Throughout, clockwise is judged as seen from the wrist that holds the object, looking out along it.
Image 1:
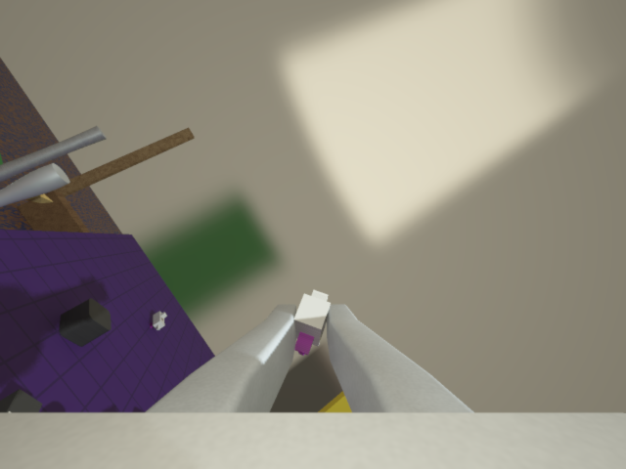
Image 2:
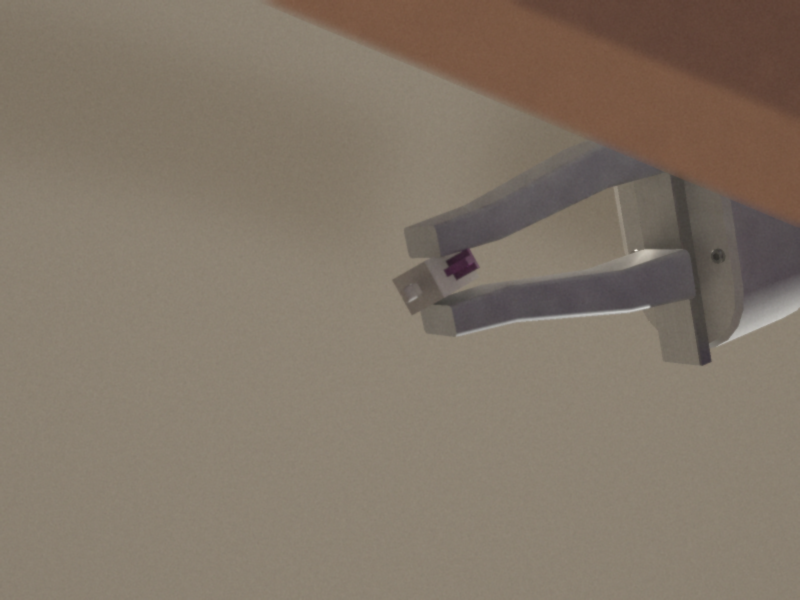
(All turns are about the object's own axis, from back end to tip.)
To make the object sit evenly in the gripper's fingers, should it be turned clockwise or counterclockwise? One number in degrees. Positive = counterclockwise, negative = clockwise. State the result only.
+20
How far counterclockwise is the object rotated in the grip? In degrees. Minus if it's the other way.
-20
